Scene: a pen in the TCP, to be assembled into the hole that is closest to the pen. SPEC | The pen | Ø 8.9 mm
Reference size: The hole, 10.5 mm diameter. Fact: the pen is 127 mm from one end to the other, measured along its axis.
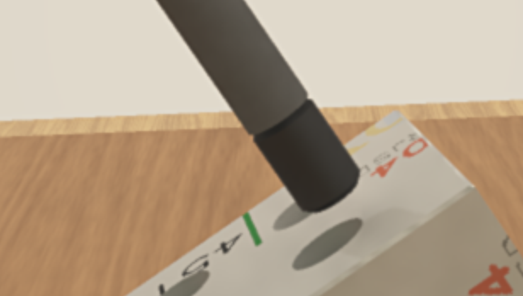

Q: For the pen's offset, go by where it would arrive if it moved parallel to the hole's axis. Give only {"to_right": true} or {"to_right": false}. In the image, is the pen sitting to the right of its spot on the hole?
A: {"to_right": true}
